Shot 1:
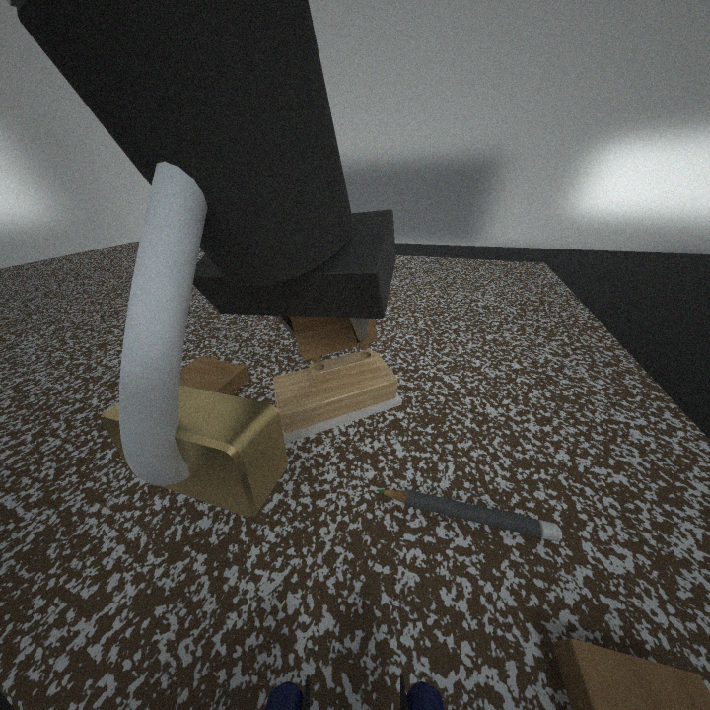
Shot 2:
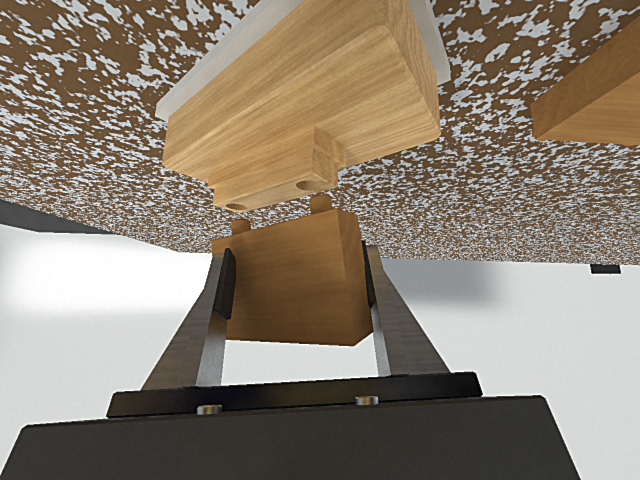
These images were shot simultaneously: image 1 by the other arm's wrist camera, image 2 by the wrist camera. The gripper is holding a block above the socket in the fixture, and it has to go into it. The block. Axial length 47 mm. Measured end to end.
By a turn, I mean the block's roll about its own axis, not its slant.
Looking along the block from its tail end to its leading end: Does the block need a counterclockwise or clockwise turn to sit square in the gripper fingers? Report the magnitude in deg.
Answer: 32° clockwise

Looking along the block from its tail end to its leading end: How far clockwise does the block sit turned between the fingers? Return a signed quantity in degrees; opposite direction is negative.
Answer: -32
